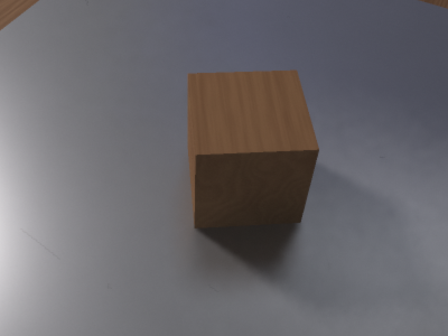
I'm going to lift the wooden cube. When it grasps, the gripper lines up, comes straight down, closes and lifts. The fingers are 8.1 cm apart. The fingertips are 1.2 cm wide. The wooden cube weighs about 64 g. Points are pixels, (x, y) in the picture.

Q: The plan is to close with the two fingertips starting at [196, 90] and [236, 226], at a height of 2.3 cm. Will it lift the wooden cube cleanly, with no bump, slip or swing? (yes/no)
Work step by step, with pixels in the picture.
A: Way in: clear.
The fingers overlap it by 2.5 cm from their tips.
Width at the pads: 4.8 cm
Once gripped, the pads press on it about 5° from head-on.
Weight: about 64 g
Center of mass: [245, 149], 1.4 cm horizontally from the middle of where it's gripped
The pads can hold that.
Answer: yes
